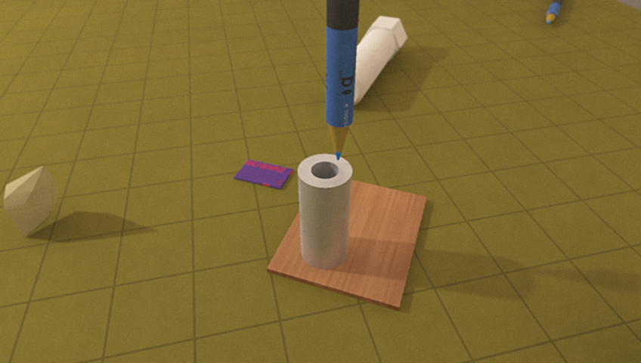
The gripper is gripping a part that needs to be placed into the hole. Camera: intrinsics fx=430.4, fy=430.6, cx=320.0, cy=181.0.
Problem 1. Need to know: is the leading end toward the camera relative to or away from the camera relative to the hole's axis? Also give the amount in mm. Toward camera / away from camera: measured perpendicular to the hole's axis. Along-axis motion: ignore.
Away, 4 mm
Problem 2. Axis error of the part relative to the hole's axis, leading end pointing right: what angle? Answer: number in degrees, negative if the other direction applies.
0
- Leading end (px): (338, 159)
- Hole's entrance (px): (324, 170)
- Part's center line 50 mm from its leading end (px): (342, 20)
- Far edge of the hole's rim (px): (325, 161)
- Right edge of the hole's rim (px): (339, 170)
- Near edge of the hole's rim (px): (324, 179)
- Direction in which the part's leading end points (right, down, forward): [0.00, 0.77, 0.64]
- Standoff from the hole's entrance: 2 mm
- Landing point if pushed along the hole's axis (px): (337, 163)
